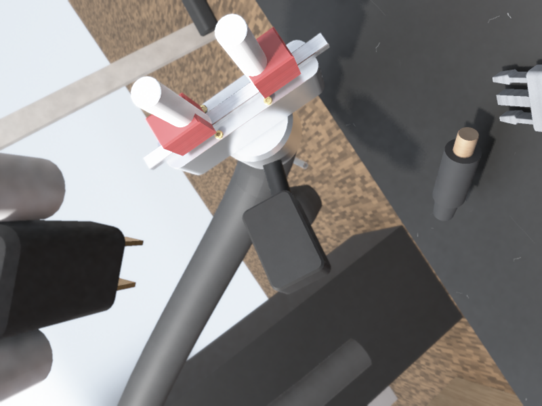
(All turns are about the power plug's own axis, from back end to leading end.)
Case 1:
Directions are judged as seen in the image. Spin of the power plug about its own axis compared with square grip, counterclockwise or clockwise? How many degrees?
clockwise, 5°
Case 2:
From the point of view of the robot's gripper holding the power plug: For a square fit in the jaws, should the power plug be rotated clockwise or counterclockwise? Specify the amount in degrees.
counterclockwise, 5°
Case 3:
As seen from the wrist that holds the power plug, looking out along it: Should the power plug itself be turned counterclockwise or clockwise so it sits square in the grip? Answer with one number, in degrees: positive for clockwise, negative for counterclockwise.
-5
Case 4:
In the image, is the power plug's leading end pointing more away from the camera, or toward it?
away
